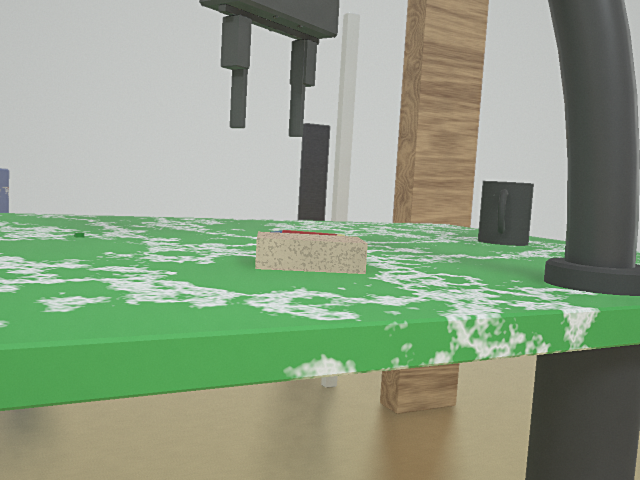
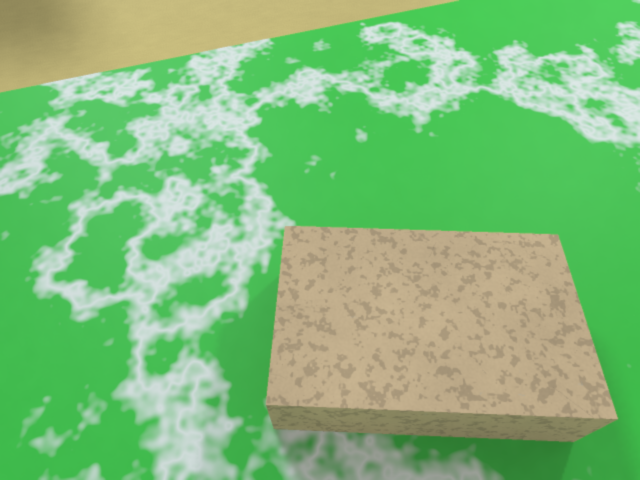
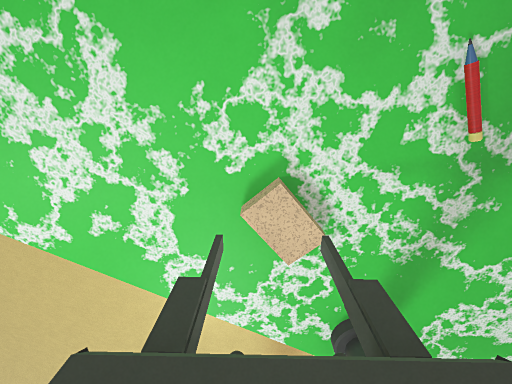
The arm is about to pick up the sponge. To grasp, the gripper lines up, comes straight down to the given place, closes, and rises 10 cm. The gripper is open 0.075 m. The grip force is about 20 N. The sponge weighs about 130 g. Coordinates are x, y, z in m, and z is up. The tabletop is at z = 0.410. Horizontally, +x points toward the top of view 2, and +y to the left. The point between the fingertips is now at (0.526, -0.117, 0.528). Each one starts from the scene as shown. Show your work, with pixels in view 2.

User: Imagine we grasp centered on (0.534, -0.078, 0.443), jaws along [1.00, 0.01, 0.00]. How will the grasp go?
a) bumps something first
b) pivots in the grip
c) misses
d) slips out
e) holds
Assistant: Open fingertips: (429, 210) and (472, 442)
Their height above the table: 0.033 m
Way in: clear.
Between the pads: nothing. They close 0.006 m short of it.
Answer: c

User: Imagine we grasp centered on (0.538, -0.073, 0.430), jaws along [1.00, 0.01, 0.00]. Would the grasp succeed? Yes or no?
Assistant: Open fingertips: (408, 223) and (440, 437)
Their height above the table: 0.020 m
Way in: clear.
The fingers overlap it by 0.007 m from their tips.
Width at the pads: 0.062 m
Once gripped, the pads press on it head-on.
Weight: about 130 g
Center of mass: (421, 327), 0.001 m horizontally from the middle of where it's gripped
The pads can hold that.
Answer: Yes
